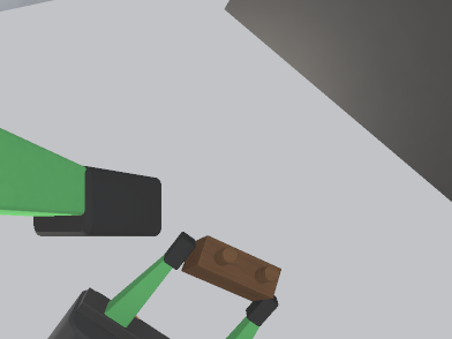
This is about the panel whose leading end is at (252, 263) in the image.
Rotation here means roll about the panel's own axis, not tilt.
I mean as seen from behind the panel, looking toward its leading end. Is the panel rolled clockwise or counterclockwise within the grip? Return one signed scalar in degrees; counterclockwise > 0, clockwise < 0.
-12
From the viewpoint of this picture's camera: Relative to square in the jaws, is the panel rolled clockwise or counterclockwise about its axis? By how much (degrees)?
Counterclockwise, 12 degrees
